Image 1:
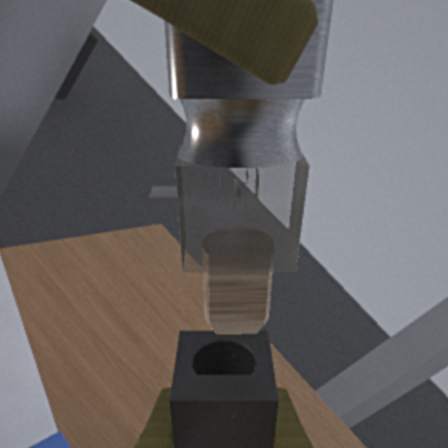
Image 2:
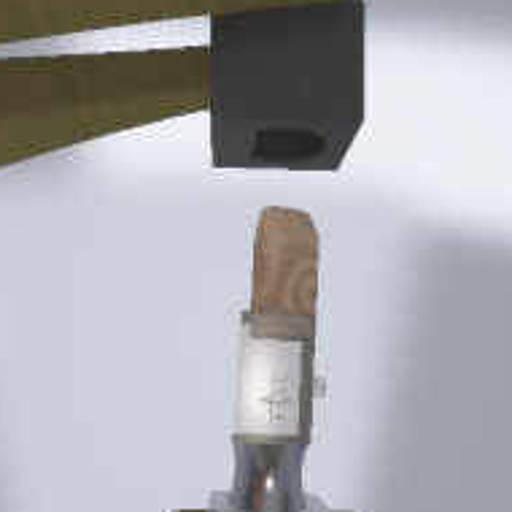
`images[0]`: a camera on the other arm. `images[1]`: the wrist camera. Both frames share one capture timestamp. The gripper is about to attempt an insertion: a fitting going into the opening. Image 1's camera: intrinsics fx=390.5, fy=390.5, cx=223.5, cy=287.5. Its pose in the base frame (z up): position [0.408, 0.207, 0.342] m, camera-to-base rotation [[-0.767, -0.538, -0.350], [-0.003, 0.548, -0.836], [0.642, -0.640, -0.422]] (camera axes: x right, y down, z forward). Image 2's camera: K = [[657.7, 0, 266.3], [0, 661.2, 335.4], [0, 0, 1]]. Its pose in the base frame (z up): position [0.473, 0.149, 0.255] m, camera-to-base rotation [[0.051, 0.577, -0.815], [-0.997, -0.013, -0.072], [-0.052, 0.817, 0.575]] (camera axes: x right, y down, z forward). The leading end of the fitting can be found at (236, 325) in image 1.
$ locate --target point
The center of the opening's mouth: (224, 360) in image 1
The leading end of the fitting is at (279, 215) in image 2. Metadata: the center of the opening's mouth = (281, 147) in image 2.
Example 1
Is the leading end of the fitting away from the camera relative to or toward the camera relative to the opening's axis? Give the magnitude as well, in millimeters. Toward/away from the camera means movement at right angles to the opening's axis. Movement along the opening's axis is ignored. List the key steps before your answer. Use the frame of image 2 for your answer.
Image 2: tip at (279, 215), opening at (281, 147)
Image 1: tip at (236, 325), opening at (224, 360)
Let g be the gap along the axis, d the offset away from image 2's camera, and s the offset to the right in image 2
s ≈ -0.2 mm
In image 2 it looks 10.9 mm out along the axis: 0.94 g + 0.35 d = 10.9
In image 1 it looks 2.7 mm across the axis (right is positive): 1.0 d - 0.09 s = 2.7
Solving: g = 10.6 mm, d = 2.7 mm
Final answer: away, 2.7 mm
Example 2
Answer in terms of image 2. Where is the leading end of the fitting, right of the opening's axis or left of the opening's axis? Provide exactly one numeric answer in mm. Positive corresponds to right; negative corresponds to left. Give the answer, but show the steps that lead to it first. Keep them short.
Tip at (279, 215), opening at (281, 147)
Gap along the axis ≈ 10.7 mm
Pushed straight in, it lands at (279, 152)
Its miss has a component of 1.4 px left
Scale that way ≈ 5.98 px/mm
Offset = 1.4 / 5.98 = 0.2 mm
Final answer: -0.2
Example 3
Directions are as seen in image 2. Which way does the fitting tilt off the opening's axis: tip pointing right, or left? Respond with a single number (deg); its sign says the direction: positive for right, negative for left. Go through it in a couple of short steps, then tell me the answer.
Tip at (279, 215)
30 mm back along its center line: (271, 395)
If it were straight, that would be at (278, 395)
The difference has a component of 6.8 px left
At about 6.09 px/mm, that's 6.8 / 6.09 = 1.1 mm
Its back end leans asin(1.1 / 30) = 2° that way, so its tip points right
Final answer: 2
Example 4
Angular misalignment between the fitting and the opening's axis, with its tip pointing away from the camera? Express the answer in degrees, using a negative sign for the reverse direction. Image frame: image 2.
0
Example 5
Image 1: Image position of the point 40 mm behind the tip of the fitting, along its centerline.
(241, 136)
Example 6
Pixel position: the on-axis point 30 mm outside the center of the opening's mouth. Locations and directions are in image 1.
(224, 246)
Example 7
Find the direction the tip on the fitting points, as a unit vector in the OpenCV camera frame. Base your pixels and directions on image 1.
[0.00, 0.82, 0.58]
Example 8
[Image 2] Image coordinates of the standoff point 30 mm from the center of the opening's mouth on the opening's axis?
(280, 328)
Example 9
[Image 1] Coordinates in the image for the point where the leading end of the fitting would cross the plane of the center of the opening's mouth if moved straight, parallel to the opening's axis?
(235, 360)
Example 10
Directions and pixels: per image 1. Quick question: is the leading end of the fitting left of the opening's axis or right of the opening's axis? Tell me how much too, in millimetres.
right, 2.7 mm
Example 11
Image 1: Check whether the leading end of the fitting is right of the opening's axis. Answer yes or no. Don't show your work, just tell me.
yes
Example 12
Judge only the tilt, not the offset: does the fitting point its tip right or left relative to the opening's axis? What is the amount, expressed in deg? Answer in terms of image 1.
0 degrees
